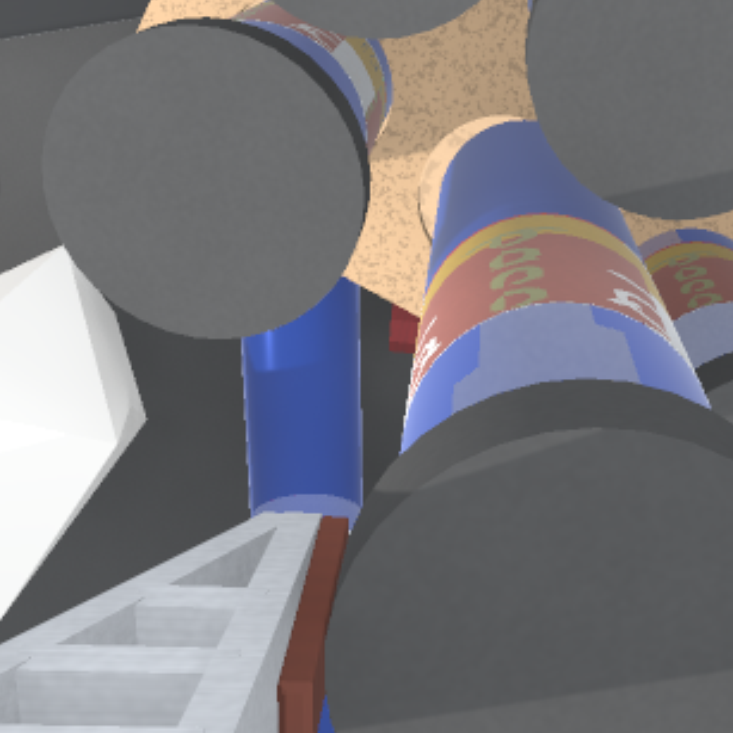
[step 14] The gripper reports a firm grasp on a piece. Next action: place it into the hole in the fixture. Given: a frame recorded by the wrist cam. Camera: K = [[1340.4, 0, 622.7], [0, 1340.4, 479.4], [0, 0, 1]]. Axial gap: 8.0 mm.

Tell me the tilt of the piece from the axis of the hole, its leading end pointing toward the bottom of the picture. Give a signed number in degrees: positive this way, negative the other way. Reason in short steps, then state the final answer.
Leading end at [524, 205]
50 mm back along its center line: [536, 290]
If it were straight, that would be at [534, 296]
The difference has a component of 5.7 px toward the top of the picture
At about 8.14 px/mm, that's 5.7 / 8.14 = 0.7 mm
Its back end leans asin(0.7 / 50) = 1° that way, so its leading end points toward the bottom of the picture
Answer: 1

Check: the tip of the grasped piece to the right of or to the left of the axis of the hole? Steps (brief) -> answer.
Leading end at [524, 205], hole at [503, 202]
Gap along the axis ≈ 8.0 mm
Pushed straight in, it lands at [523, 195]
Its miss has a component of 20.2 px to the right
Scale that way ≈ 6.31 px/mm
Offset = 20.2 / 6.31 = 3.2 mm
Answer: Right

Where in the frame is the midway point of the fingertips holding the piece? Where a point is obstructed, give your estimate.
[574, 553]

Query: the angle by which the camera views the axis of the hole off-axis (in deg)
12 degrees

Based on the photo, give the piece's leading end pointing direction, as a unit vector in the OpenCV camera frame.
[-0.10, -0.39, 0.92]

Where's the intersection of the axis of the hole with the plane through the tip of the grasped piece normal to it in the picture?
[504, 213]
